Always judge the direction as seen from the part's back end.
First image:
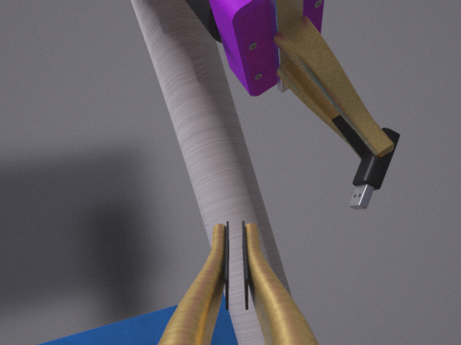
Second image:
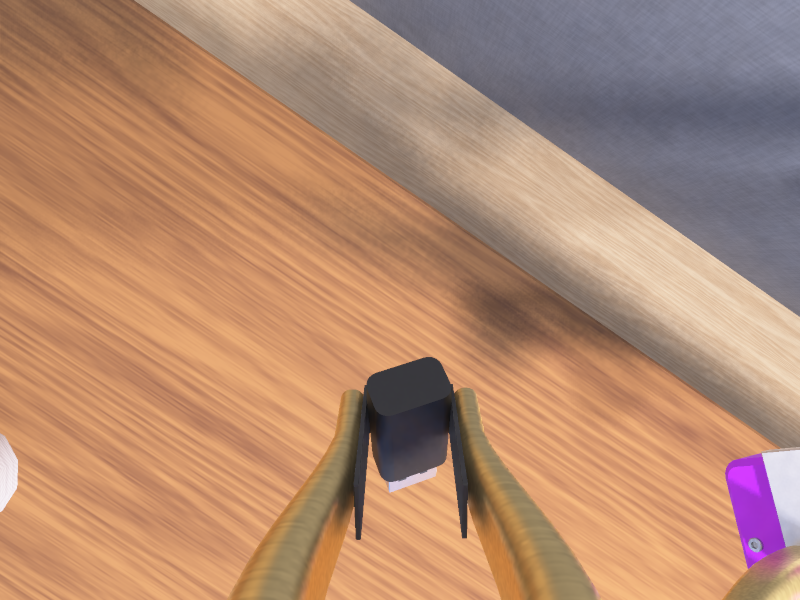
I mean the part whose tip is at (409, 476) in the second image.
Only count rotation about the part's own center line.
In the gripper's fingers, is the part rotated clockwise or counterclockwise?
counterclockwise
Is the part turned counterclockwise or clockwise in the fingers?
counterclockwise
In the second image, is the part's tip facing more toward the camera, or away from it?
away
